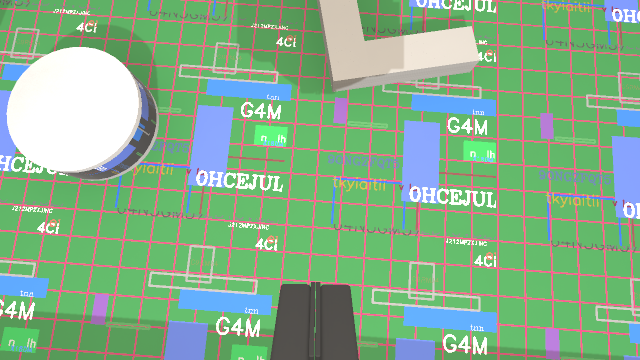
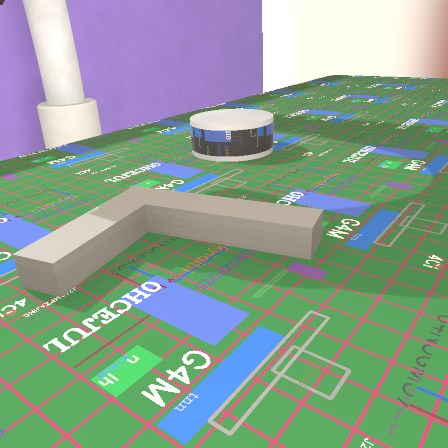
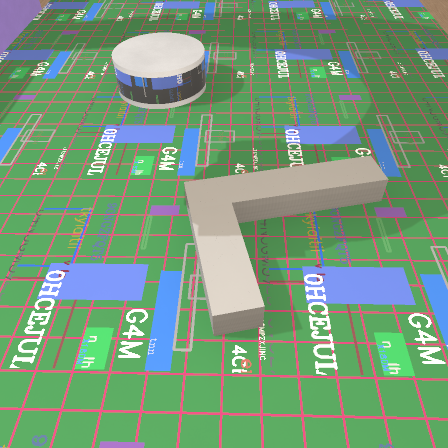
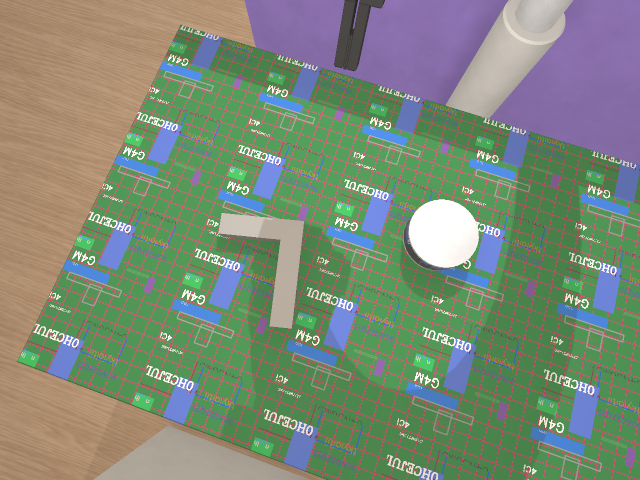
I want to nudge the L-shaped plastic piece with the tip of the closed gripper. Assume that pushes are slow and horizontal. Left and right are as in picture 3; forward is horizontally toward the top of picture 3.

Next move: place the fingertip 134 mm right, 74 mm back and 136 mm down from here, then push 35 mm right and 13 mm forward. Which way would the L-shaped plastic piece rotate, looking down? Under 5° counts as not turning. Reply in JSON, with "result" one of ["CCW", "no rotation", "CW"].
{"result": "CCW"}
